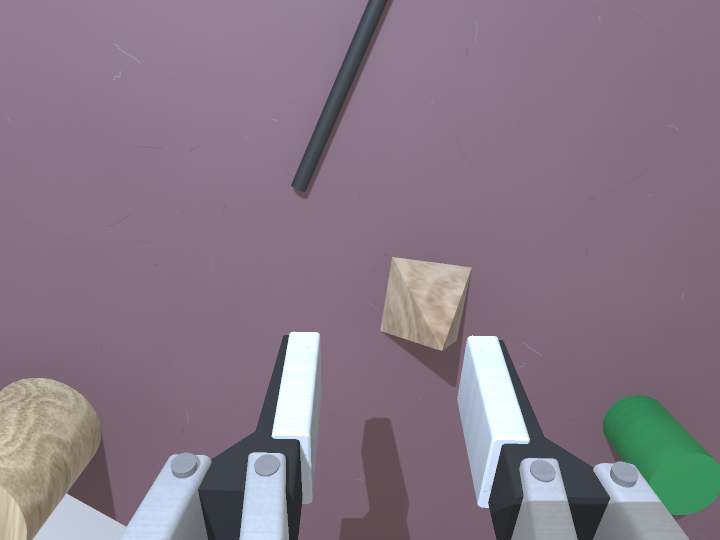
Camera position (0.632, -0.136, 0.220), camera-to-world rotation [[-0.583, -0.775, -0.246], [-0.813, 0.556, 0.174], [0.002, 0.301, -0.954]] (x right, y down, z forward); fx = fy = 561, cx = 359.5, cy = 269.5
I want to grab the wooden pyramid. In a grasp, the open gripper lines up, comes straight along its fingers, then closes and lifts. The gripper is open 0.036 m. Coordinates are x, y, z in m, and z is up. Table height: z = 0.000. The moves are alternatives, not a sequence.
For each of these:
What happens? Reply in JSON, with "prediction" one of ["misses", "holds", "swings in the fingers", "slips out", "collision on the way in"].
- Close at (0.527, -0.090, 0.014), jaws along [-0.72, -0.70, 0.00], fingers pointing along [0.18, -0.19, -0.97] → {"prediction": "misses"}
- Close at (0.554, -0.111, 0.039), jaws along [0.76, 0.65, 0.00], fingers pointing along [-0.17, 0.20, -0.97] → {"prediction": "holds"}
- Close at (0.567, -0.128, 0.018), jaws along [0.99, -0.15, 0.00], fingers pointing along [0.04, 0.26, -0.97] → {"prediction": "collision on the way in"}
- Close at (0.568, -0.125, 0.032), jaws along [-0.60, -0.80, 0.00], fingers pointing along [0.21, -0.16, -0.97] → {"prediction": "misses"}
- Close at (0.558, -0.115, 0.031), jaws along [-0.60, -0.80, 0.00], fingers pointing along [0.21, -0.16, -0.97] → {"prediction": "holds"}
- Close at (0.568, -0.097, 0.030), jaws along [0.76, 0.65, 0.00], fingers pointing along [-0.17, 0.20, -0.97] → {"prediction": "collision on the way in"}
